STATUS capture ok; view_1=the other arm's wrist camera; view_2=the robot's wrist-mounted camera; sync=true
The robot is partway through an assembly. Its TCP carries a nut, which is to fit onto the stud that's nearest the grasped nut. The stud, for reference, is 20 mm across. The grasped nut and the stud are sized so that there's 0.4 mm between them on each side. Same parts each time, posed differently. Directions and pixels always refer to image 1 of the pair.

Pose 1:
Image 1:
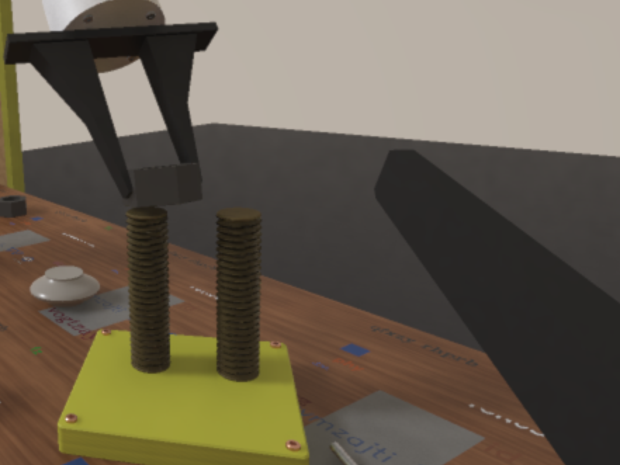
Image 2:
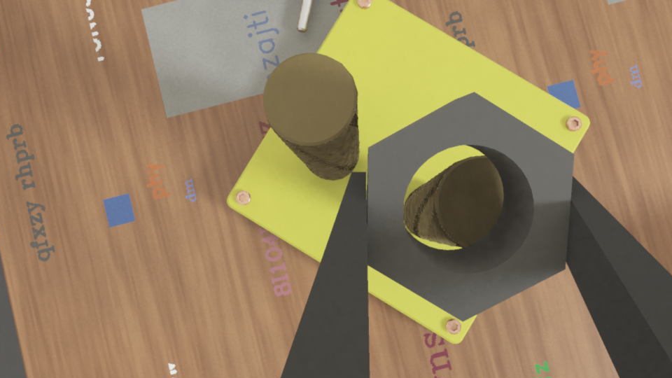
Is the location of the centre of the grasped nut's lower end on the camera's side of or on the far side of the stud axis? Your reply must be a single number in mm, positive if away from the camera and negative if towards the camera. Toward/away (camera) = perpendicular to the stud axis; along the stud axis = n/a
2
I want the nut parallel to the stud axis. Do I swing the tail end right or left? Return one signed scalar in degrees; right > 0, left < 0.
4
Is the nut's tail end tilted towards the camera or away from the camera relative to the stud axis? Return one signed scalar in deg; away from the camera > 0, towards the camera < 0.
9

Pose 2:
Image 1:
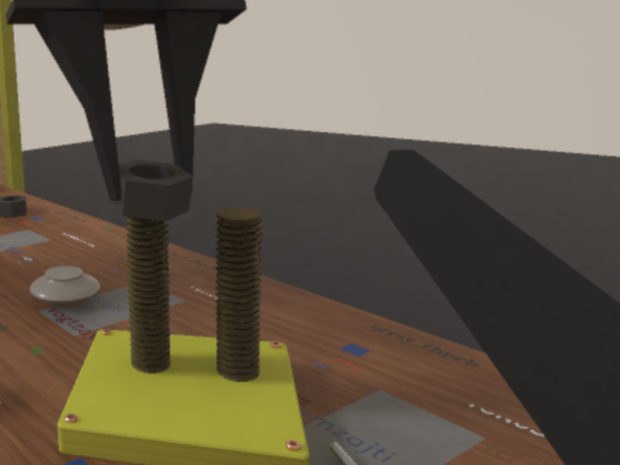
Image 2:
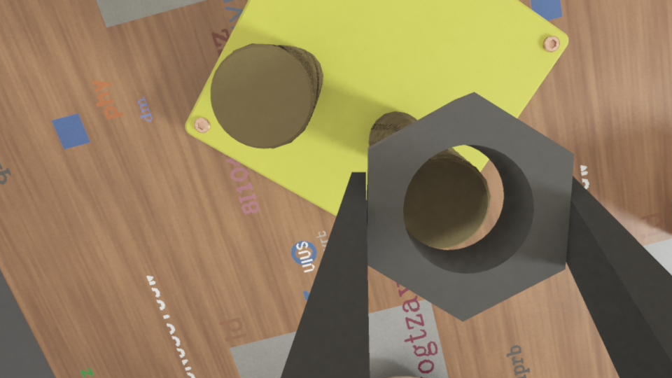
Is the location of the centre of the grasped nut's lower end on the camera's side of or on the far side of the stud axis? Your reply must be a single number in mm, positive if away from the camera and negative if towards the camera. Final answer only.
-3
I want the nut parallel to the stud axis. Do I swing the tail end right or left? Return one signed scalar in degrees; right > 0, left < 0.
-7
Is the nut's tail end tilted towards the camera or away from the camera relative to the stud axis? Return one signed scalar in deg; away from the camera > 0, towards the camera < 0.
-7

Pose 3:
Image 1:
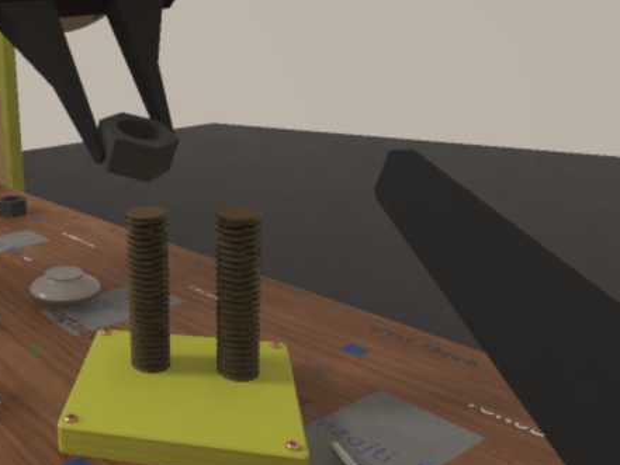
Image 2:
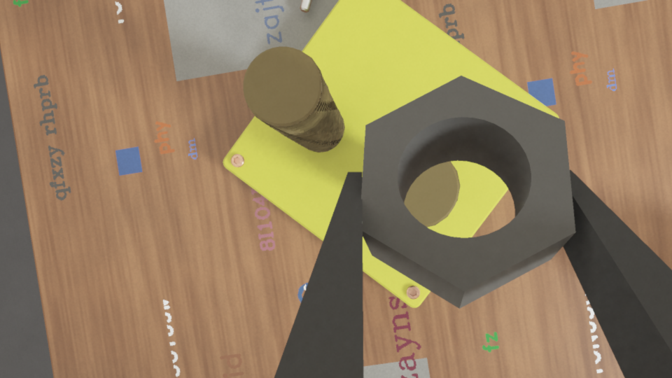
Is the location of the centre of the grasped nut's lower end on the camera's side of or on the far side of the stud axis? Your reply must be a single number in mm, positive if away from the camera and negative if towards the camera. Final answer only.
1
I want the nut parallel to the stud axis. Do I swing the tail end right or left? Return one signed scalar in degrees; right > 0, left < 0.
-16
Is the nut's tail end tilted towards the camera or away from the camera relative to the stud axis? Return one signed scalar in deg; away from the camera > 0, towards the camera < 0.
-16

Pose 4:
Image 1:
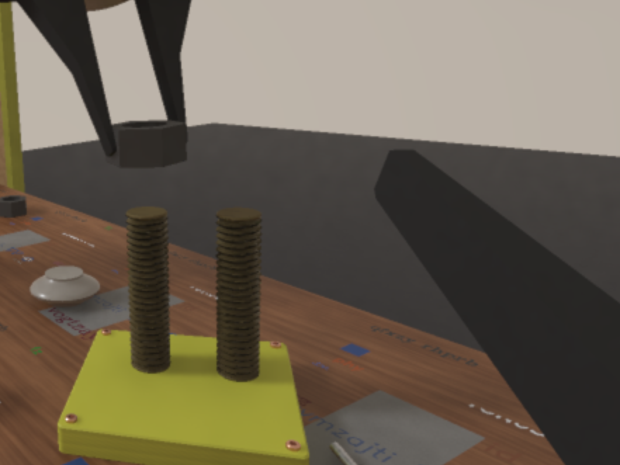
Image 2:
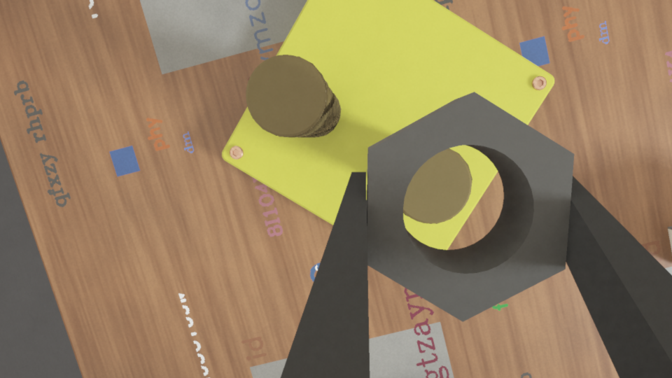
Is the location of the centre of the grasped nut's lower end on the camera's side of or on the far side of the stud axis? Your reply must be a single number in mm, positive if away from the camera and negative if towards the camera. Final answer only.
0
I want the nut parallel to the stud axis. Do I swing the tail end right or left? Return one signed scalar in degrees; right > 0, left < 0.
0
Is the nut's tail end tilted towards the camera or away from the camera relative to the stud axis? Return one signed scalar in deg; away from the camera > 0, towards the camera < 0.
0

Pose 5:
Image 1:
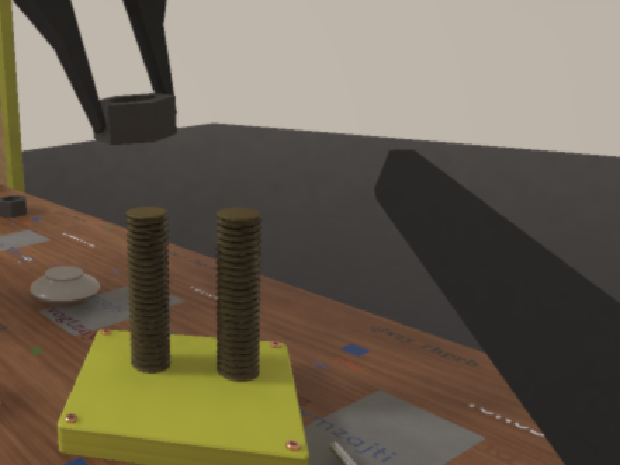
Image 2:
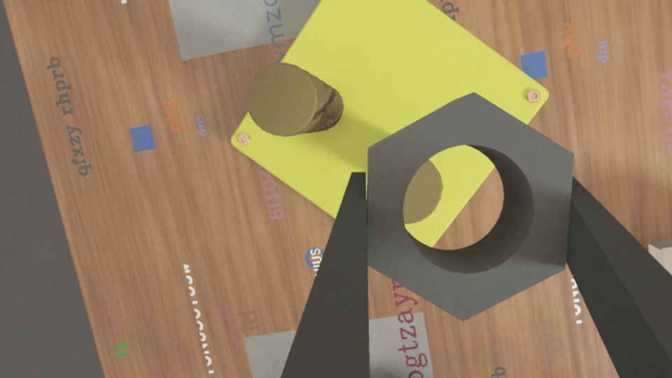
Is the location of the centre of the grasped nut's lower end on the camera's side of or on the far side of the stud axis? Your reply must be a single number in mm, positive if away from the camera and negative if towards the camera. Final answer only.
-6
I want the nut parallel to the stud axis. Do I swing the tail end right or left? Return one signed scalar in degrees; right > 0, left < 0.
2
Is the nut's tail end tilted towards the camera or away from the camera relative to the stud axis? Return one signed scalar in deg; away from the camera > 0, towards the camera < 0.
-3

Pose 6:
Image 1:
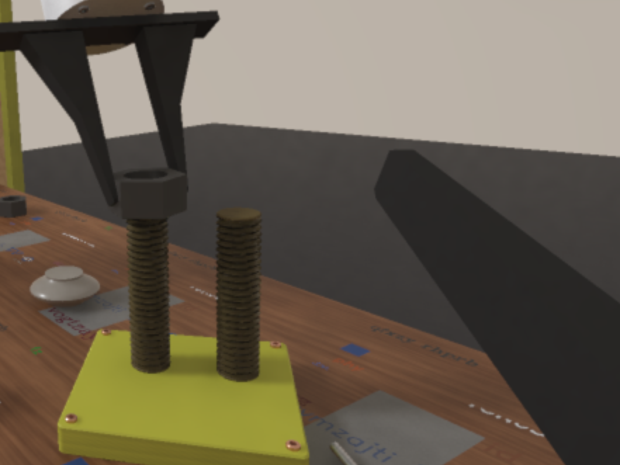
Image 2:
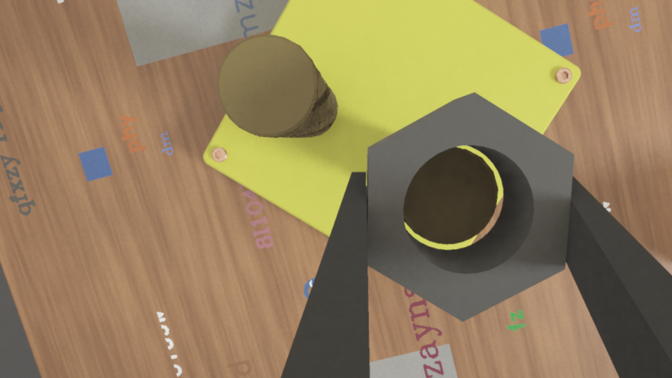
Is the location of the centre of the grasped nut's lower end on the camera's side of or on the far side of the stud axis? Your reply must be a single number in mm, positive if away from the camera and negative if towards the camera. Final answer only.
0
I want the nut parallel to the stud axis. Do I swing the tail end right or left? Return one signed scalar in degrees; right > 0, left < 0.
0
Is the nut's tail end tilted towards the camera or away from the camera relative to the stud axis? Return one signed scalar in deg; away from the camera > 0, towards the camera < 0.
0
